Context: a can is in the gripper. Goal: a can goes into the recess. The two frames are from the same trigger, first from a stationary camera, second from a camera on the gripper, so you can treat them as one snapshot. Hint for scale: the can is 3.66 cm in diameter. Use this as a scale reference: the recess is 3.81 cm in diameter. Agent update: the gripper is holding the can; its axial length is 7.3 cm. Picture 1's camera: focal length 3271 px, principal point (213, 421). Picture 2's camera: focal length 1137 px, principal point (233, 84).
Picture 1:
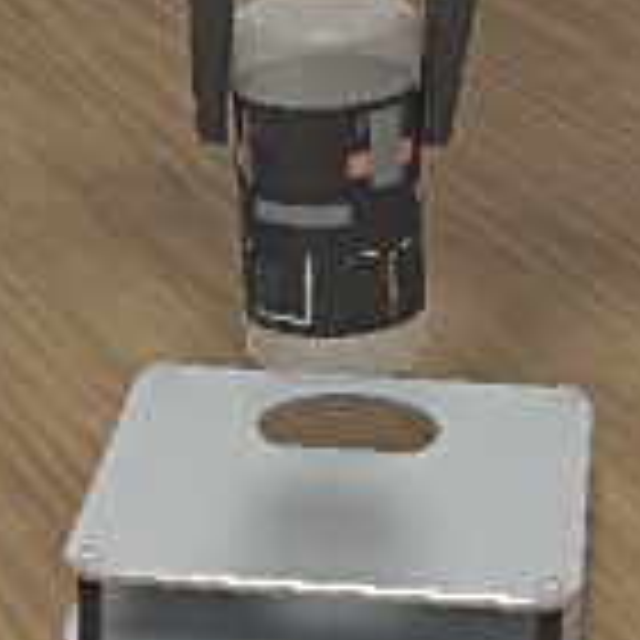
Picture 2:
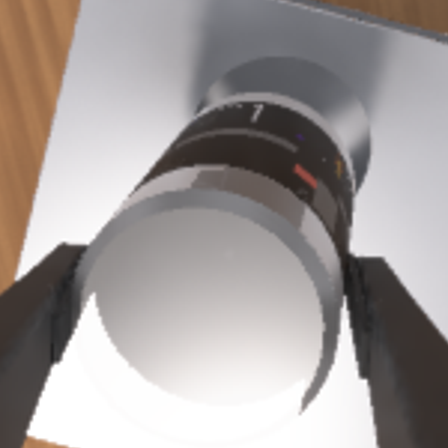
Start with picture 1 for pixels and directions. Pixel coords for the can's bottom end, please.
(337, 355)
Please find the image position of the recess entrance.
(348, 426)
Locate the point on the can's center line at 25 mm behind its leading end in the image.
(332, 239)
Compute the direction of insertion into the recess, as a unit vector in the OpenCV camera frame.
[-0.01, 0.93, 0.38]
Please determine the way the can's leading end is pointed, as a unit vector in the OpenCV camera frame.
[0.06, 0.92, 0.39]
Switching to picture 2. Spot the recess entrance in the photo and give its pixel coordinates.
(280, 146)
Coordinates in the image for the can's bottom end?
(260, 182)
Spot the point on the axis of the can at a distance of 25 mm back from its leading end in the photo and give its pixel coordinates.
(244, 220)
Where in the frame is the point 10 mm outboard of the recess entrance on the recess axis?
(279, 157)
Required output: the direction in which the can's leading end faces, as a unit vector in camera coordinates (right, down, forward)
[0.13, -0.18, 0.98]
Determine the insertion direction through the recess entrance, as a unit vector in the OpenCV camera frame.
[0.06, -0.17, 0.98]
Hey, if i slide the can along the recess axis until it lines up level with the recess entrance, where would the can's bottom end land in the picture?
(263, 161)
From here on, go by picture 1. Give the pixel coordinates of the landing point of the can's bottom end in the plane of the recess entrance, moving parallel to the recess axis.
(335, 433)
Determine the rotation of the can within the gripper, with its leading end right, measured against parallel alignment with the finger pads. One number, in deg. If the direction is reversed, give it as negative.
6
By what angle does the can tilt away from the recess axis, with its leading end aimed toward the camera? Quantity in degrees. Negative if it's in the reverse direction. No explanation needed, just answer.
-1
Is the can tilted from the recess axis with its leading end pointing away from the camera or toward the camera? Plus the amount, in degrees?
1° away
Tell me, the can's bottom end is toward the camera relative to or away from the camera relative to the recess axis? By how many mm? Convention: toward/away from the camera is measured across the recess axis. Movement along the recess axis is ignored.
3.9 mm toward
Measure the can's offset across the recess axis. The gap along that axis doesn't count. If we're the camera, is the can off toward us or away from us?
toward us
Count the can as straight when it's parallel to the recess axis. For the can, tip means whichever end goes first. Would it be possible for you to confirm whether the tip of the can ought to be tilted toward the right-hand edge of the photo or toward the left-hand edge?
It ought to be tilted toward the left-hand edge.
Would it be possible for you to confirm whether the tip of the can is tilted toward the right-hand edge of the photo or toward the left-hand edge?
It is tilted toward the right-hand edge.
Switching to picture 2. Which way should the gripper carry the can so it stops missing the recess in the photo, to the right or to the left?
It should carry it to the right.
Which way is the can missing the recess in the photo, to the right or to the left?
It's missing it to the left.
